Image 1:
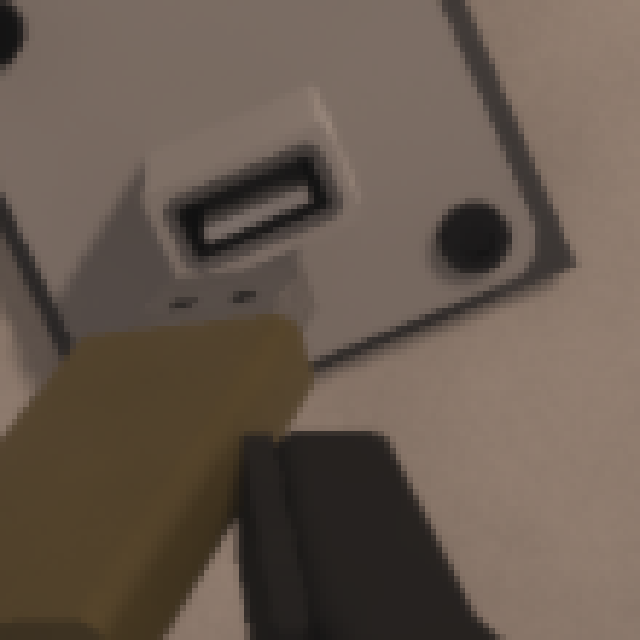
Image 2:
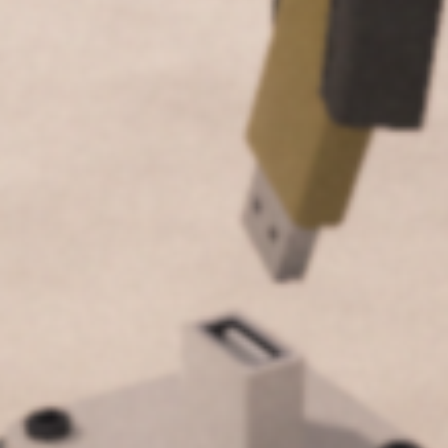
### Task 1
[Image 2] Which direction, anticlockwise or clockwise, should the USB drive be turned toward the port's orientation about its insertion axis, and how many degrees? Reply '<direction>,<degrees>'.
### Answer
anticlockwise,8
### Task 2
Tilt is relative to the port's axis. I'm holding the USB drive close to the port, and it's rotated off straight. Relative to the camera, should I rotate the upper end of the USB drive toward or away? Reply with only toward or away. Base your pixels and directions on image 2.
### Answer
away
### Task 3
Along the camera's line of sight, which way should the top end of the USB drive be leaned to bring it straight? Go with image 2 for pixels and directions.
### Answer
Away from the camera
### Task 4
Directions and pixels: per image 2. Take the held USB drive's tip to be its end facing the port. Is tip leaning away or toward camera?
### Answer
away
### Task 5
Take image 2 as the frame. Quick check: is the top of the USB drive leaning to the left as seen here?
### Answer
No.
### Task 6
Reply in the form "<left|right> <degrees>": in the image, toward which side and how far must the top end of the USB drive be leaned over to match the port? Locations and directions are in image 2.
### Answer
left 12
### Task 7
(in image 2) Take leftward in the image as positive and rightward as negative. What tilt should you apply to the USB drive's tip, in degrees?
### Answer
-12°
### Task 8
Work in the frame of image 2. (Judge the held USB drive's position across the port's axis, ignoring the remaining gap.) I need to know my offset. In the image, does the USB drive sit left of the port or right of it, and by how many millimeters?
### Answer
Right of it, 3.7 mm
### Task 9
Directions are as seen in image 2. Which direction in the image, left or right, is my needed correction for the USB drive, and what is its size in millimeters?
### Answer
Left, 3.7 mm
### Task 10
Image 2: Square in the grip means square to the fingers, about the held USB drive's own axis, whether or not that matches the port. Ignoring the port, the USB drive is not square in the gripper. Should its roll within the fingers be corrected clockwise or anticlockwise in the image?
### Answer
Clockwise
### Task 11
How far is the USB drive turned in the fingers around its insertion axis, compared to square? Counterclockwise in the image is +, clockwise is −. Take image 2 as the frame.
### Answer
18°
